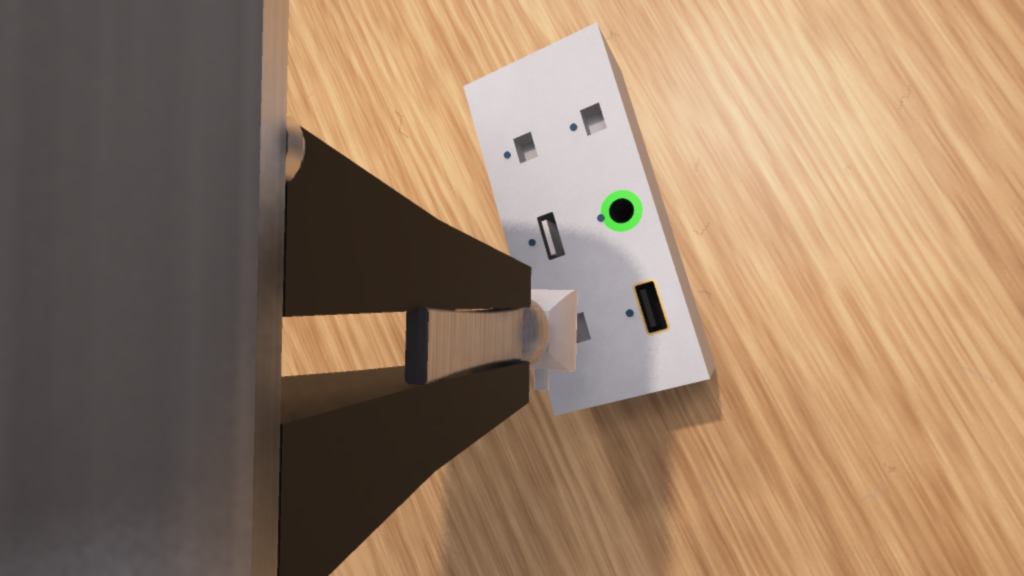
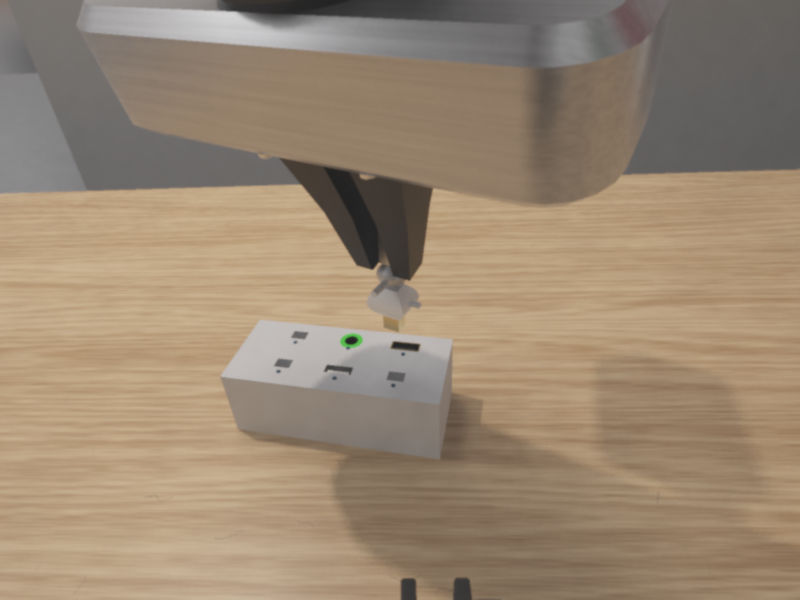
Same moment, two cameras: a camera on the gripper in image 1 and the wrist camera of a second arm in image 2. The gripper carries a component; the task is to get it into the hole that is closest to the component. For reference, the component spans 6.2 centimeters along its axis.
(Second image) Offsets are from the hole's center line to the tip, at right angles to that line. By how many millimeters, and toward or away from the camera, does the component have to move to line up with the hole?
3.4 mm toward the camera.
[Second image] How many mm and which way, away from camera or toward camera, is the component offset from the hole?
3.4 mm away from the camera.
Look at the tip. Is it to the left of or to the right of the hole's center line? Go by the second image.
right
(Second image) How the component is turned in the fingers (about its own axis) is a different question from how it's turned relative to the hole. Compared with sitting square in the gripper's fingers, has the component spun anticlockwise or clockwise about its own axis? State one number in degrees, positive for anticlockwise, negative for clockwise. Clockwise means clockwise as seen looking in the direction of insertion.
0
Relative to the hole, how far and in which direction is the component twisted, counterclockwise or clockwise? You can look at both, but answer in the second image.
It's twisted 18° clockwise.
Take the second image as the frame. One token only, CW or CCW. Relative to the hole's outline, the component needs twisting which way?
CCW
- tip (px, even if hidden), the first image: (563, 327)
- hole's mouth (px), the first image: (577, 328)
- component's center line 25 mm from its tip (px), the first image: (523, 332)
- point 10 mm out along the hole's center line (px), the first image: (566, 329)
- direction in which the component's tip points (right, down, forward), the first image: [0.37, 0.03, 0.93]
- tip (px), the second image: (394, 326)
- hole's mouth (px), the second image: (396, 376)
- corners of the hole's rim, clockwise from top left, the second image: (389, 371), (405, 373), (403, 382), (386, 379)
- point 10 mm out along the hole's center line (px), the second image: (394, 358)
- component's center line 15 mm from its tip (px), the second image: (392, 296)
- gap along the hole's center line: 24.1 mm
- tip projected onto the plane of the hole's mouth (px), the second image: (397, 370)
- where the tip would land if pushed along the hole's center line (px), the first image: (589, 324)
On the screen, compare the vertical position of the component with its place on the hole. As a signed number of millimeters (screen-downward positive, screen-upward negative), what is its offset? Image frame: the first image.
-1.1 mm
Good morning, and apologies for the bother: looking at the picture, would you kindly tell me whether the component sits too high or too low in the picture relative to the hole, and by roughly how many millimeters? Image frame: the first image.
Too high, by 1.1 mm
